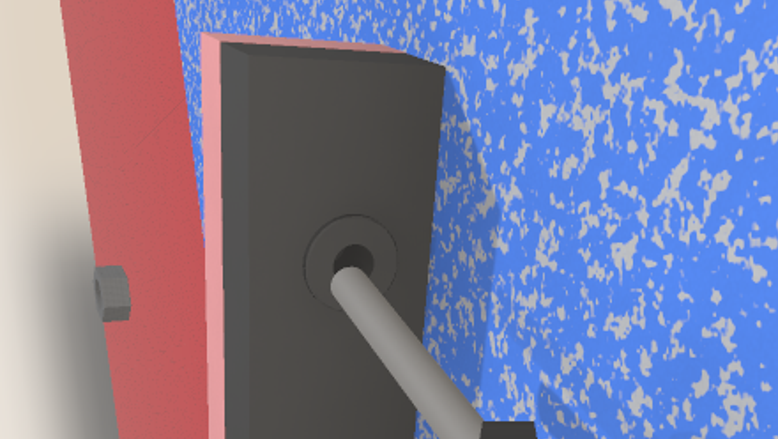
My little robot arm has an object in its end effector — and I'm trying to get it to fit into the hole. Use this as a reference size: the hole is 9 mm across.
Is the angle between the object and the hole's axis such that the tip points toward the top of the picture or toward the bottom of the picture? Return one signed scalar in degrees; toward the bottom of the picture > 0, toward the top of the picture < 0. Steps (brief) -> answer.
Tip at [348, 284]
30 mm back along its center line: [417, 372]
If it were straight, that would be at [425, 348]
The difference has a component of 22.9 px toward the bottom of the picture
At about 5.87 px/mm, that's 22.9 / 5.87 = 3.9 mm
Its rear end leans asin(3.9 / 30) = 7° that way, so its tip points toward the top of the picture
=> -7
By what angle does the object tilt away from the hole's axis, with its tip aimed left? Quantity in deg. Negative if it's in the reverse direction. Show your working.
Tip at [348, 284]
30 mm back along its center line: [417, 372]
If it were straight, that would be at [425, 348]
The difference has a component of 8.4 px left
At about 6.06 px/mm, that's 8.4 / 6.06 = 1.4 mm
Its rear end leans asin(1.4 / 30) = 3° that way, so its tip points right
=> -3
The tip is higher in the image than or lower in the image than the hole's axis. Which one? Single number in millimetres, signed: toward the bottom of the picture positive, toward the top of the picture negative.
-7.2
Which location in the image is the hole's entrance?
[353, 265]
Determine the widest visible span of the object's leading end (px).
38 px
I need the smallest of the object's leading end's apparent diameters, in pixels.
32 px
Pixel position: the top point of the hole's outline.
[352, 244]
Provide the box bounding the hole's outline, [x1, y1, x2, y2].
[333, 244, 373, 286]
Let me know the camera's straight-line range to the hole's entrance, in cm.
20.1 cm
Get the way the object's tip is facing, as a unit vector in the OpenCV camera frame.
[-0.47, -0.55, 0.69]
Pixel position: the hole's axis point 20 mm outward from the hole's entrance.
[395, 298]
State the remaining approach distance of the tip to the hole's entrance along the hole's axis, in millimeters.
25.8 mm
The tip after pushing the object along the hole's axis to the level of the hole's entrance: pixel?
[297, 241]
